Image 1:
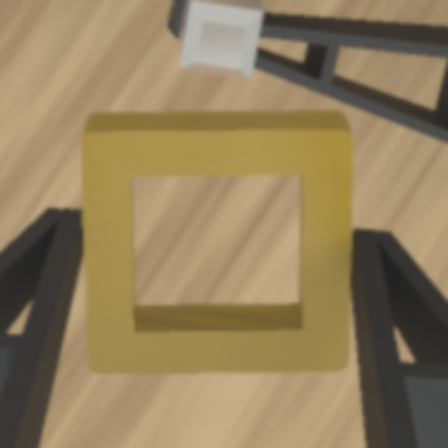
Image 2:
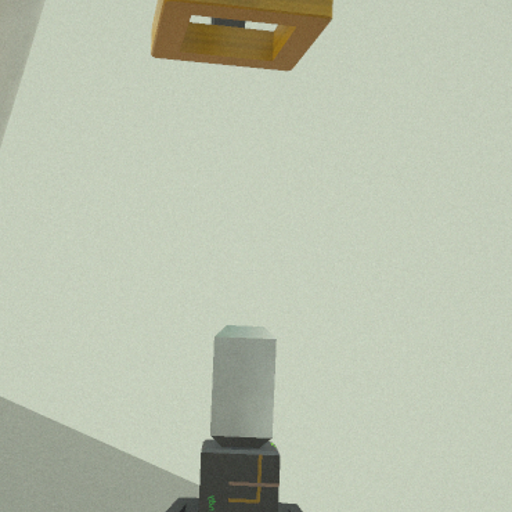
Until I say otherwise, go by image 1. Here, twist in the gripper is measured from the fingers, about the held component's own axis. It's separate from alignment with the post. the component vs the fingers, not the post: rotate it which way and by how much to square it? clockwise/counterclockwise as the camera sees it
clockwise, 3.6°
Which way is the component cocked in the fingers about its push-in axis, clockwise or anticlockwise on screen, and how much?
anticlockwise, 3.6°
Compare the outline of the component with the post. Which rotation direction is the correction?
Clockwise
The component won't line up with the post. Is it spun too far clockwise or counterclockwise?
It's spun 9.7° too far counterclockwise.
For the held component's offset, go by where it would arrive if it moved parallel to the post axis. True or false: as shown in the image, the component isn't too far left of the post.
False
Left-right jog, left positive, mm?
-1.7 mm
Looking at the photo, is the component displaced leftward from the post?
Yes
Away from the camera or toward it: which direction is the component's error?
Away from the camera.
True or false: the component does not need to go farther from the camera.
True
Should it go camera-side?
Yes.
